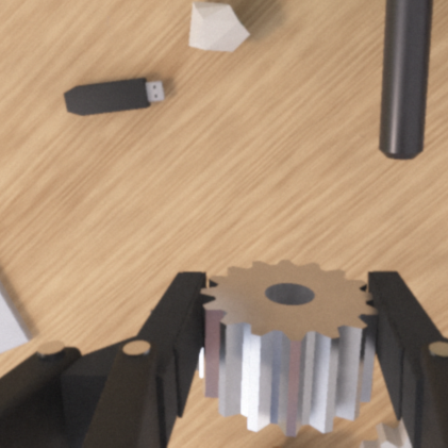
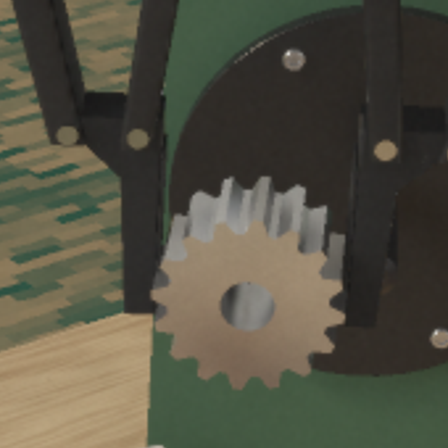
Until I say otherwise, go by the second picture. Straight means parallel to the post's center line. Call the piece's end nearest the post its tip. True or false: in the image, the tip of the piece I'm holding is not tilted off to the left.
True
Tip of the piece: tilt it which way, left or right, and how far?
2° to the left
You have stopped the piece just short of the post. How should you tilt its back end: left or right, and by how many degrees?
Right, 2°
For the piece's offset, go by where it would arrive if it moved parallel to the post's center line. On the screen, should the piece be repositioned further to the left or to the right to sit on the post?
It should be repositioned further to the right.
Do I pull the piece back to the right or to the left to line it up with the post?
right
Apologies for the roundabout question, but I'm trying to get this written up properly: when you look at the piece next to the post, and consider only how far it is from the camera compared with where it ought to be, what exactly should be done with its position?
Move it farther from the camera
